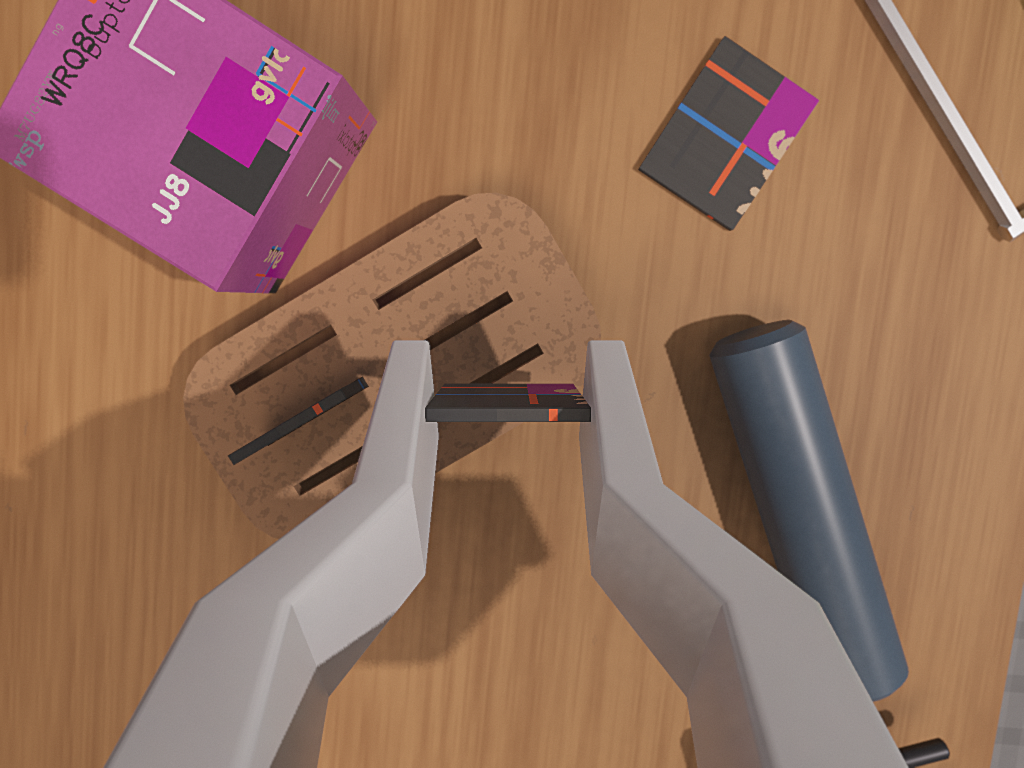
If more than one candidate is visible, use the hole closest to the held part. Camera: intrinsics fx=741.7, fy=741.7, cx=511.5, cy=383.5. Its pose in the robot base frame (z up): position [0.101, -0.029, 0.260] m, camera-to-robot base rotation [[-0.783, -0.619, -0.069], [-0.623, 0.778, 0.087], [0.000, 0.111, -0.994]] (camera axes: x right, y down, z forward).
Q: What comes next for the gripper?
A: Turn the held part 30.4° anticlockwise, as seen from its back end. Shift the held part 4.1 mm to the left and 0.7 mm toward the top of the picture. Then slide it straight in.

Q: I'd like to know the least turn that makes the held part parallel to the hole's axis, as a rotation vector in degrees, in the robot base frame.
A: [0, 0, 0]

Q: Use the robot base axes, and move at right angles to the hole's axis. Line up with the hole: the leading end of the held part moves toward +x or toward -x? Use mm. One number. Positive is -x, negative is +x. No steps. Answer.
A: -3.6

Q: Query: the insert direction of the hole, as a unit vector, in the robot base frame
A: [0.00, 0.00, -1.00]

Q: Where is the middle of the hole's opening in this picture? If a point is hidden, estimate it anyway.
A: [489, 378]

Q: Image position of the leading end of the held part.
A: [508, 388]

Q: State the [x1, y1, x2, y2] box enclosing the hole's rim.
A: [434, 343, 544, 413]

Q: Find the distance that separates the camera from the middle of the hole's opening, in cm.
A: 15.1 cm

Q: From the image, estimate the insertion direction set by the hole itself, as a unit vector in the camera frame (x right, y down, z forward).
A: [0.00, -0.11, 0.99]

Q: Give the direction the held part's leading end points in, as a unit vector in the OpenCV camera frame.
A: [0.00, -0.11, 0.99]

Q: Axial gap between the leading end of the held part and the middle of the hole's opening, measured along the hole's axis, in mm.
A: Can't tell exactly when looking along the axis: roughly 0 to 15 mm. A look from the side would help.

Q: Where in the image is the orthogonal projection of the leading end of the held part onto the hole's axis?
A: [487, 385]

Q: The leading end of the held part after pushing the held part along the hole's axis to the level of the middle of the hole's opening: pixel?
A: [509, 381]

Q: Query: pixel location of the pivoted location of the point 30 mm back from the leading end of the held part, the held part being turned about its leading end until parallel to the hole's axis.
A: [508, 412]
